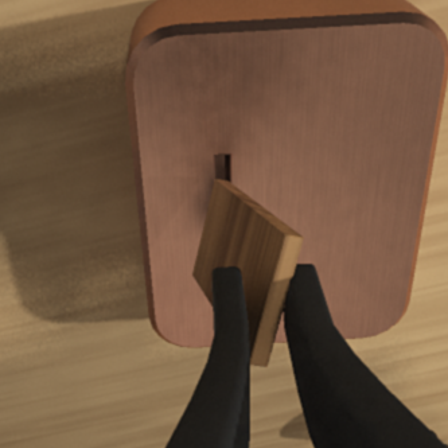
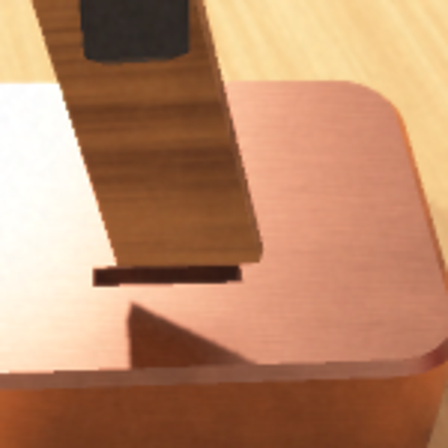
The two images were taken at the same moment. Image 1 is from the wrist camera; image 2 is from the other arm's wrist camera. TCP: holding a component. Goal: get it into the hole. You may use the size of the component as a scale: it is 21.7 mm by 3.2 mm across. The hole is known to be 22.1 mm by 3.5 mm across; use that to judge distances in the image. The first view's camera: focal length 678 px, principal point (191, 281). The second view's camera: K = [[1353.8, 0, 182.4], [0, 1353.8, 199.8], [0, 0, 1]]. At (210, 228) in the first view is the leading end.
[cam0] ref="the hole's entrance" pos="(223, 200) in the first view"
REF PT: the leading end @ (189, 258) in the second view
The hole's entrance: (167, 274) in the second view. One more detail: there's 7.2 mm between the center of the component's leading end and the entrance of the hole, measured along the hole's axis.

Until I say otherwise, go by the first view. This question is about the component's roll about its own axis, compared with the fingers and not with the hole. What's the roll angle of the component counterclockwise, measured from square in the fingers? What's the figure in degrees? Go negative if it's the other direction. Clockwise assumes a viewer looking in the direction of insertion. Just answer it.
-16

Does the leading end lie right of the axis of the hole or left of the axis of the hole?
Left

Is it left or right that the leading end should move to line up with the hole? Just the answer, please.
Right

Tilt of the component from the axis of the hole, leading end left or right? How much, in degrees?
11° left

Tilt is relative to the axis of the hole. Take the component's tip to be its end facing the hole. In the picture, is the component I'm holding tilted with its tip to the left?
Yes

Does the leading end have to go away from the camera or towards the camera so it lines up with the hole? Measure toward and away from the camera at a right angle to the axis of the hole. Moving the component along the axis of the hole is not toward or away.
Towards

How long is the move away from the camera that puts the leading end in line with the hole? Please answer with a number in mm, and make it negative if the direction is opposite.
-2

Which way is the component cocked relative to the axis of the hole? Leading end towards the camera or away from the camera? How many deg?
14° away

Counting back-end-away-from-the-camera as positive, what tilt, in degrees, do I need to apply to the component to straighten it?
14 degrees

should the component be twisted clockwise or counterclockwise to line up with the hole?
counterclockwise

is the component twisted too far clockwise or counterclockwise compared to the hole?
clockwise
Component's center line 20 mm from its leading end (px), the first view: (233, 255)
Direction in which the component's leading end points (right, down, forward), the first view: [-0.19, -0.32, 0.93]
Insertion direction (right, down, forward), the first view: [-0.04, -0.56, 0.82]
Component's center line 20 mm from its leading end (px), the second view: (158, 146)
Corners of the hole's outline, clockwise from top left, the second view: (93, 268), (238, 264), (241, 281), (94, 285)
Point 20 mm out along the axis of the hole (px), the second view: (172, 179)
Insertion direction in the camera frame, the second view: [-0.04, 0.71, 0.70]
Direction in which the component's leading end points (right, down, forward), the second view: [0.22, 0.79, 0.57]
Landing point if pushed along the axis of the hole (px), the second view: (187, 291)
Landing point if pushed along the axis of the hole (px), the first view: (208, 212)
